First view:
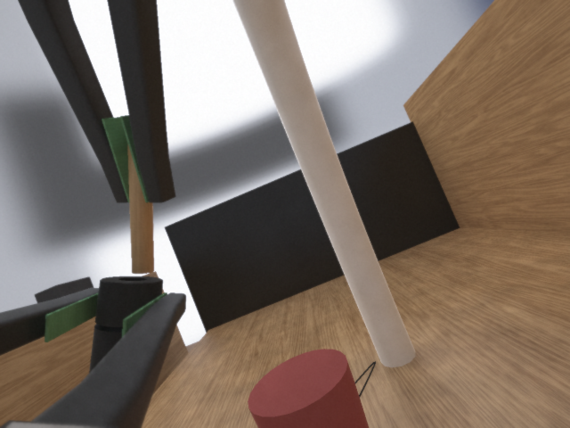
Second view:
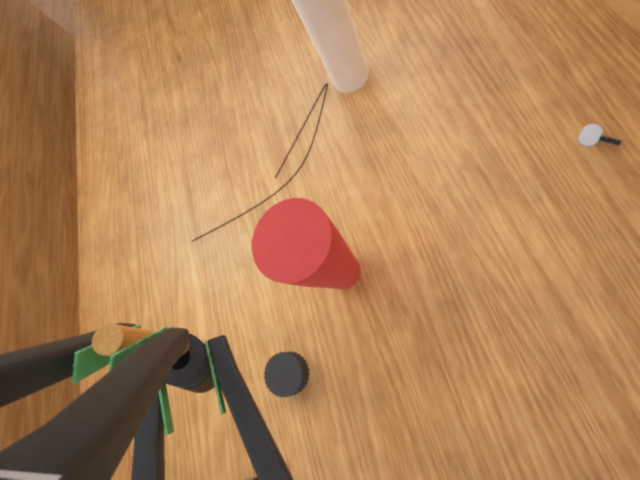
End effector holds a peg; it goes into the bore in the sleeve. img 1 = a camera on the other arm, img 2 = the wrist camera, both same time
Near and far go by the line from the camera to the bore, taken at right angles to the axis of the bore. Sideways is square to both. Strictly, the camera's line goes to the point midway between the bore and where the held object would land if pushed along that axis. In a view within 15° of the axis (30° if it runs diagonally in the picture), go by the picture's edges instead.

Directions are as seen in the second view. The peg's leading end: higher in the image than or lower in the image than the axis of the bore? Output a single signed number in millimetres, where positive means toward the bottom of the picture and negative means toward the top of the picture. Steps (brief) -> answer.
Tip at [179, 345], bore at [178, 357]
Gap along the axis ≈ 2.9 mm
Pushed straight in, it lands at [181, 346]
Its miss has a component of 10.8 px toward the top of the picture
Scale that way ≈ 2.29 px/mm
Offset = 10.8 / 2.29 = 4.7 mm
=> -4.7

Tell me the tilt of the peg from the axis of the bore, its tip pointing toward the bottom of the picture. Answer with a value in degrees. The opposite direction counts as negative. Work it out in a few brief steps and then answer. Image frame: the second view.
Tip at [179, 345]
50 mm back along its center line: [128, 341]
If it were straight, that would be at [134, 317]
The difference has a component of 24.1 px toward the bottom of the picture
At about 3.21 px/mm, that's 24.1 / 3.21 = 7.5 mm
Its back end leans asin(7.5 / 50) = 9° that way, so its tip points toward the top of the picture
=> -9
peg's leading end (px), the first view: [143, 271]
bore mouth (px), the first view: [133, 279]
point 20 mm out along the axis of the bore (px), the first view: [137, 232]
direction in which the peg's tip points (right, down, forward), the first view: [0.00, 1.00, 0.06]
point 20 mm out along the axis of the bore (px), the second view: [163, 349]
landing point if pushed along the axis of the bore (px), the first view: [142, 278]
